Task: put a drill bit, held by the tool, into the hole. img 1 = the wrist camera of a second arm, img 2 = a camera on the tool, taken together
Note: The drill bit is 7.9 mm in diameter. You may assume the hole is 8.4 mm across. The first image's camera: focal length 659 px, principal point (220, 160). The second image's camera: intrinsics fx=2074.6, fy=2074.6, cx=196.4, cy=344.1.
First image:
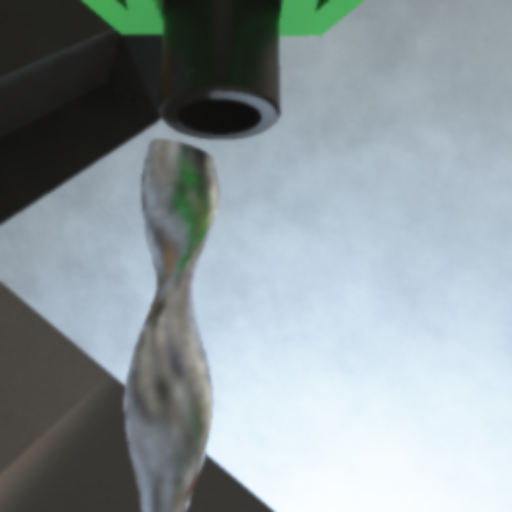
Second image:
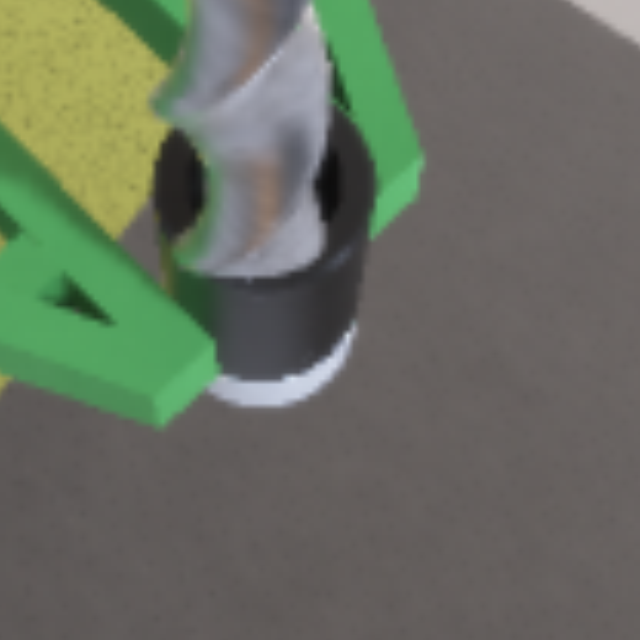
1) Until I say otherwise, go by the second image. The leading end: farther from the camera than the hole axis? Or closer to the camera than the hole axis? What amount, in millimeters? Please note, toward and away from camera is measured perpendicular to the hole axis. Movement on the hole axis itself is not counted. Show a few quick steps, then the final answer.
The second image: leading end at (247, 246), hole at (264, 181)
The first image: leading end at (182, 151), hole at (219, 117)
Let g be the gap along the axis, d the offset away from the second image's camera, and s the offset to the right in the second image
s ≈ -0.8 mm
In the second image it looks -3.3 mm out along the axis: 0.35 g + 0.94 d + 0.01 s = -3.3
In the first image it looks 3.4 mm out along the axis: 0.91 g - 0.31 d + 0.3 s = 3.4
Solving: g = 2.5 mm, d = -4.4 mm
Final answer: closer, 4.4 mm
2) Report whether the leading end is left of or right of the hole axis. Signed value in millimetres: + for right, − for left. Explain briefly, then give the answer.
Leading end at (247, 246), hole at (264, 181)
Gap along the axis ≈ 2.6 mm
Pushed straight in, it lands at (247, 261)
Its miss has a component of 15.5 px left
Scale that way ≈ 18.76 px/mm
Offset = 15.5 / 18.76 = 0.8 mm
Final answer: -0.8
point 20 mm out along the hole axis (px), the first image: (216, 323)
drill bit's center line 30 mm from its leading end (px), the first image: (164, 478)
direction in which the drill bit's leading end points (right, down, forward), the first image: [0.03, -0.92, 0.38]
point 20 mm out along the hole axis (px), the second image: (268, 23)
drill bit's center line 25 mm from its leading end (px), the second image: (235, 45)
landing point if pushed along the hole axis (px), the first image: (183, 128)
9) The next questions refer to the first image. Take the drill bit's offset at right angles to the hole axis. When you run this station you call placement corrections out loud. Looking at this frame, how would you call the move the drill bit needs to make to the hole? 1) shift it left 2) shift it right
2
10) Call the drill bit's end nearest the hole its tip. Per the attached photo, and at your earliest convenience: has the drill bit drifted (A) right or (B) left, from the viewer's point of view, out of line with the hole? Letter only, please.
B
